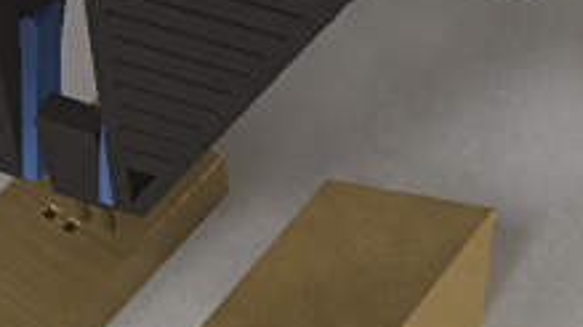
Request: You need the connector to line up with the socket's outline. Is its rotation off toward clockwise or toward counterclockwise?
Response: It's off toward counterclockwise.

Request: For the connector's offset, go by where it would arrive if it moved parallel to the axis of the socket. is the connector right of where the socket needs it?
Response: yes

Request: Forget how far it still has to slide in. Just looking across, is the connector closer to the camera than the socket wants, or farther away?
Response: closer
